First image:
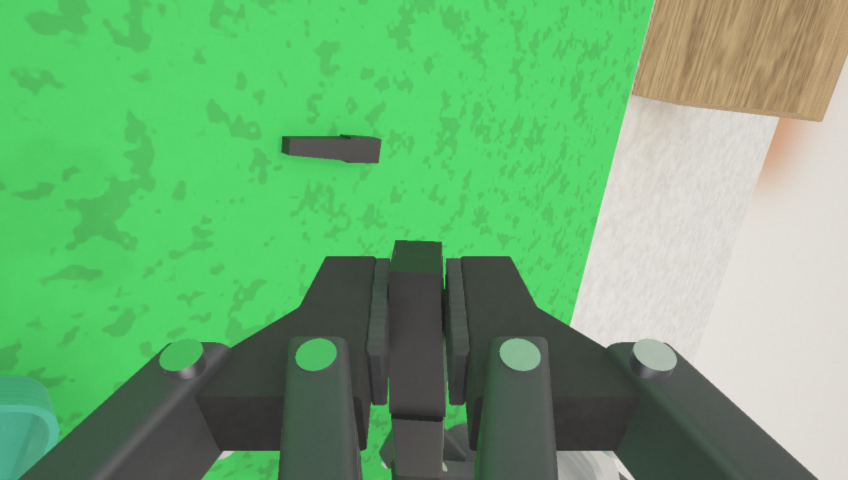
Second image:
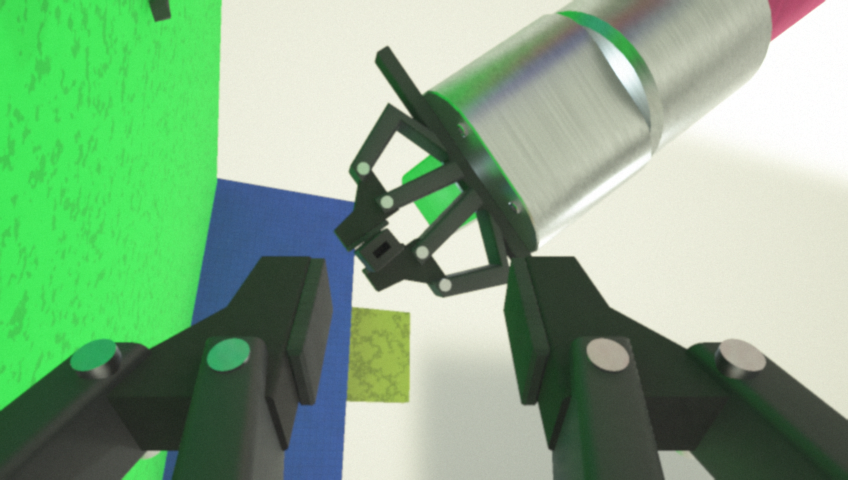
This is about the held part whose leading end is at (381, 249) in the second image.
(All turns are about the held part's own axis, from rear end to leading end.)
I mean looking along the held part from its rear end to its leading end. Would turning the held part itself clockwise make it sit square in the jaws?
no
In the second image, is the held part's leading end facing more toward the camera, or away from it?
toward
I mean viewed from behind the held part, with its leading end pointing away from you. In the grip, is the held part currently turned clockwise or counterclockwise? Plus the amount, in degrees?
clockwise, 4.8°
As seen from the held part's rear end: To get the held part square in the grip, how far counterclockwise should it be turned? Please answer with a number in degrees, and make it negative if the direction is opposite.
4.8
